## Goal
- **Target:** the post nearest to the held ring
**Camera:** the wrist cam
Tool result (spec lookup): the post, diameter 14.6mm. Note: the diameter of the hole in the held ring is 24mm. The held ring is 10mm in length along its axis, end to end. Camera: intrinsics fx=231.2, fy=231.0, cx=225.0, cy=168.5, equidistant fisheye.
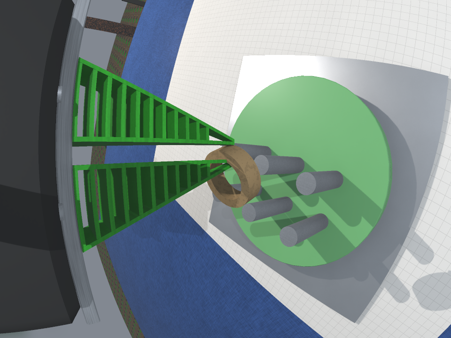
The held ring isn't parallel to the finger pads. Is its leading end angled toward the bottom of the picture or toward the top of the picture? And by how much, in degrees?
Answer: 19° up
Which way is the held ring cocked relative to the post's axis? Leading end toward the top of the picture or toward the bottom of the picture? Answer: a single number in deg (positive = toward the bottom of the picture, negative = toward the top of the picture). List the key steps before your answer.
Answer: Leading end at (237, 172)
10 mm back along its center line: (225, 180)
If it were straight, that would be at (224, 173)
The difference has a component of 6.7 px toward the bottom of the picture
At about 1.82 px/mm, that's 6.7 / 1.82 = 3.7 mm
Its rear end leans asin(3.7 / 10) = 22° that way, so its leading end points toward the top of the picture
=> -22
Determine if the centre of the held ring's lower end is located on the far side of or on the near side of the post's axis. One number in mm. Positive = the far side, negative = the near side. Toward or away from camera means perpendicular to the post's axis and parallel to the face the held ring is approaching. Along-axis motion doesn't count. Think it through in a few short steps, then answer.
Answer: Leading end at (237, 172), post at (260, 165)
Gap along the axis ≈ 36.3 mm
Pushed straight on, it lands at (274, 171)
Its miss has a component of 13.2 px to the near side
Scale that way ≈ 1.11 px/mm
Offset = 13.2 / 1.11 = 11.9 mm
=> -11.9
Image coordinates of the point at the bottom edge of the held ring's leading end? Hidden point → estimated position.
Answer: (245, 199)
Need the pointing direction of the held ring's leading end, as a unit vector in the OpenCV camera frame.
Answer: [0.69, -0.38, 0.61]
